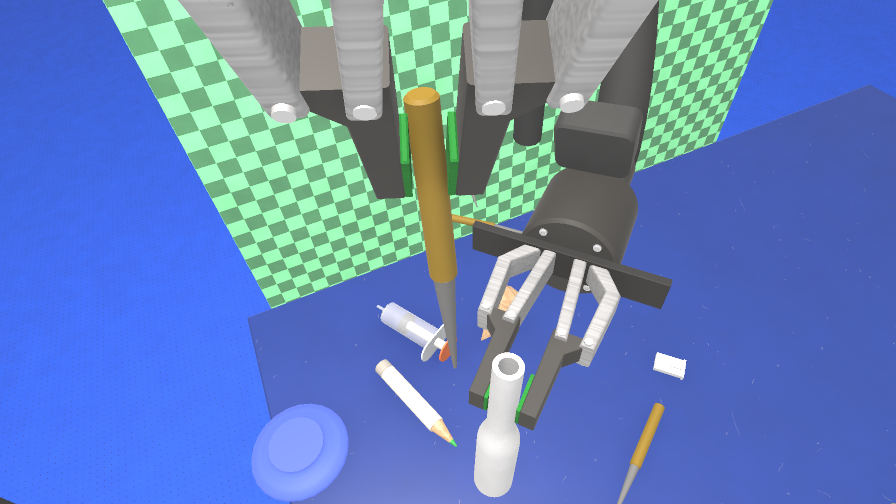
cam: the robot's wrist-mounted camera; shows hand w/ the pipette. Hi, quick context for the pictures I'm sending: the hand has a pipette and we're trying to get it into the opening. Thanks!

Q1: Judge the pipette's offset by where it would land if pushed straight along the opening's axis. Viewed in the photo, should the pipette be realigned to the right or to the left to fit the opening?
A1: Right
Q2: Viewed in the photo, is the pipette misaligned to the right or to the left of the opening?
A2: Left
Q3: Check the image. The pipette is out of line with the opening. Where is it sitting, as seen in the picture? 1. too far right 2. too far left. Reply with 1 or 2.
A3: 2
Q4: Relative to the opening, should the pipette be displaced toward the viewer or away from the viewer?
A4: Away from the viewer
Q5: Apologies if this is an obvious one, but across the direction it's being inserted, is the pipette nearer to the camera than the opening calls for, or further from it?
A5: nearer
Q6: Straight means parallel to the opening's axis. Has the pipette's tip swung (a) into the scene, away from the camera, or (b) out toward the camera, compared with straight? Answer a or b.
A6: b
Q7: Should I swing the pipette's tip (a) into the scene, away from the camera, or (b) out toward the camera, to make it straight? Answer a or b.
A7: a
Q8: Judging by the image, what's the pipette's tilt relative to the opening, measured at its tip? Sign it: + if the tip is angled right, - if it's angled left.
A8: 5°
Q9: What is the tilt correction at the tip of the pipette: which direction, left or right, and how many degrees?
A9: Left, 5°
